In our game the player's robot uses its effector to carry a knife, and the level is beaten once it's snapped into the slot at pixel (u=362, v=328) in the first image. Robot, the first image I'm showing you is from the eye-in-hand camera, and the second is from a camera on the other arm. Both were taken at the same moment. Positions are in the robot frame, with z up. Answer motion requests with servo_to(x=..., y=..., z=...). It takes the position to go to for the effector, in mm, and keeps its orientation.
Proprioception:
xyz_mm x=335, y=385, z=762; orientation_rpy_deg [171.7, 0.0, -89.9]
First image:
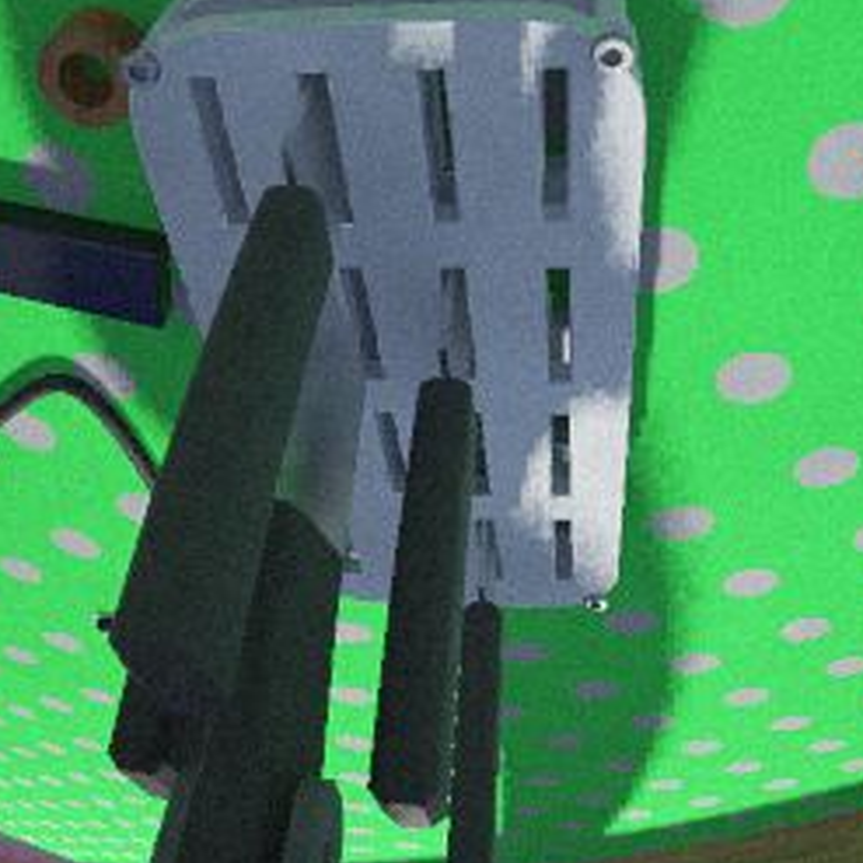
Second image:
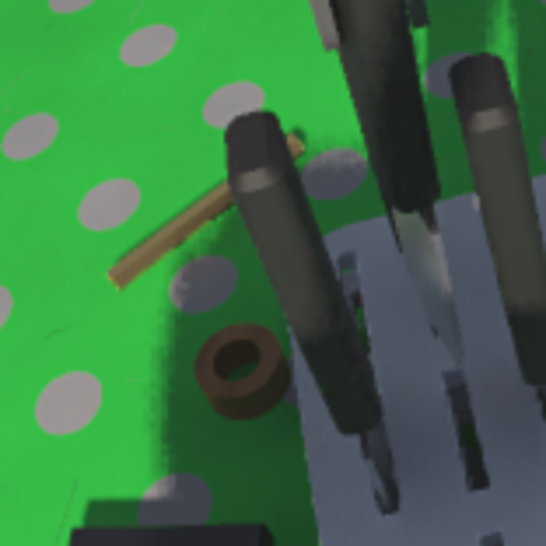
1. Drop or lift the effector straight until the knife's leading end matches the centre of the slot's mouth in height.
servo_to(x=335, y=385, z=752)
